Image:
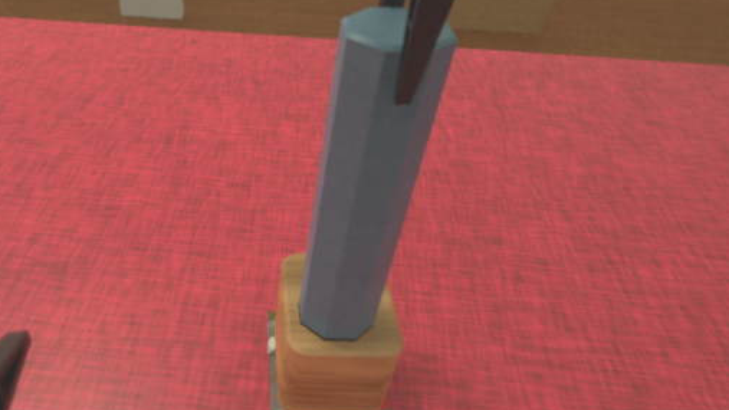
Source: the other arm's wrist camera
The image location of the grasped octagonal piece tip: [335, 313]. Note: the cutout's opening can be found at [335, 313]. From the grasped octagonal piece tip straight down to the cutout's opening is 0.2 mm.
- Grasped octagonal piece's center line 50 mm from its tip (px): [356, 219]
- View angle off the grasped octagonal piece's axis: 45°
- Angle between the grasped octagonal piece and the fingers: 0°
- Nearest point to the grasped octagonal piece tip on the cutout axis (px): [335, 313]
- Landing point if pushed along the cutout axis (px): [335, 314]
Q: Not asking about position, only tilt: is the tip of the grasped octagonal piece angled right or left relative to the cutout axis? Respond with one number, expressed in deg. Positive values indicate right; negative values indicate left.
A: 0
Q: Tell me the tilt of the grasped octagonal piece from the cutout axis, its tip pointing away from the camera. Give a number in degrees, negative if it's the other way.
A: 0
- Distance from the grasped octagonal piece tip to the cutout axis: 0 mm
